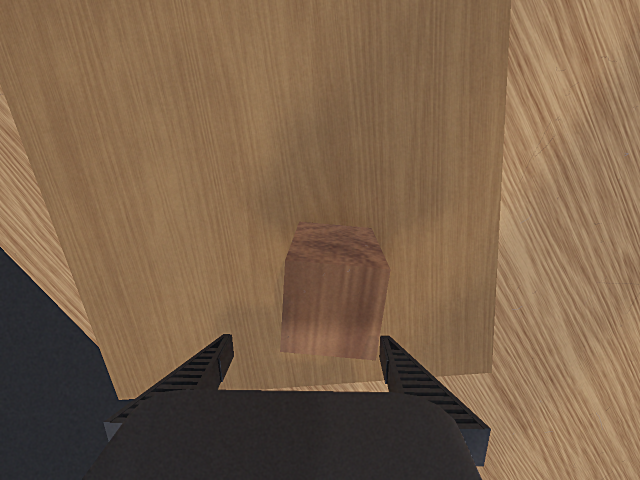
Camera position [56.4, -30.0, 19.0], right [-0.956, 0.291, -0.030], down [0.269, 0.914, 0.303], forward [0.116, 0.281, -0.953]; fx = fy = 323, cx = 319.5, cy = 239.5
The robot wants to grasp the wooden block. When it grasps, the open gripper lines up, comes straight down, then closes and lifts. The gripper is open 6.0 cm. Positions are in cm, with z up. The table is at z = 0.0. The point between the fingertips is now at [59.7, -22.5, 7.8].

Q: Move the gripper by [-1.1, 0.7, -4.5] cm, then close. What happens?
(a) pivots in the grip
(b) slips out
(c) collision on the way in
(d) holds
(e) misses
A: d

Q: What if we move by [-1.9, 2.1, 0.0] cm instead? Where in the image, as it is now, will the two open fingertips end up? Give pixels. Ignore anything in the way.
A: [293, 375] and [436, 377]

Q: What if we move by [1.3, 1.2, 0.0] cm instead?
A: [215, 374] and [356, 376]

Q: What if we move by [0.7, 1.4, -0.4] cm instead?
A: [232, 370] and [370, 372]
